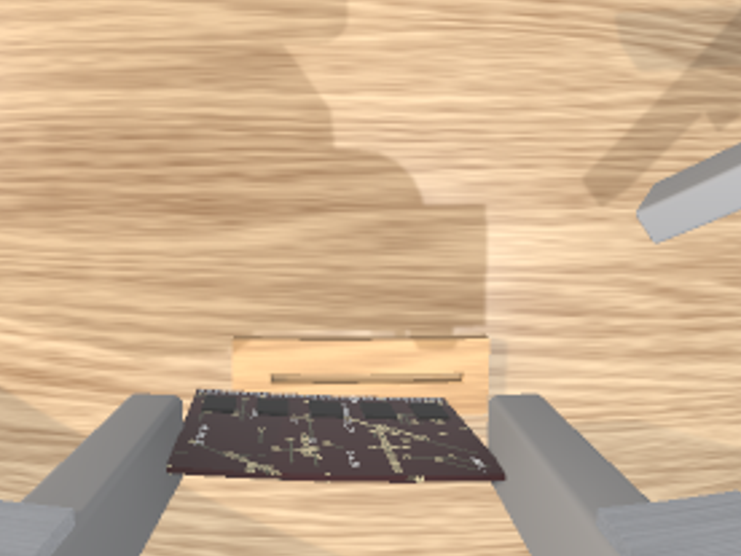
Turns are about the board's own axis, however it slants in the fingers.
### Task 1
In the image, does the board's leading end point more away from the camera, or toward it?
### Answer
Away
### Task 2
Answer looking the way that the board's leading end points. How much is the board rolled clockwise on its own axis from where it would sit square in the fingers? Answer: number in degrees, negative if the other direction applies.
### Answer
3
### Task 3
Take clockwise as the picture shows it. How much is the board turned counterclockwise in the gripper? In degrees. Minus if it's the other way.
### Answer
-3
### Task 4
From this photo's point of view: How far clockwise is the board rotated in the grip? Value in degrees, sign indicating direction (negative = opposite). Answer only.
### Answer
3
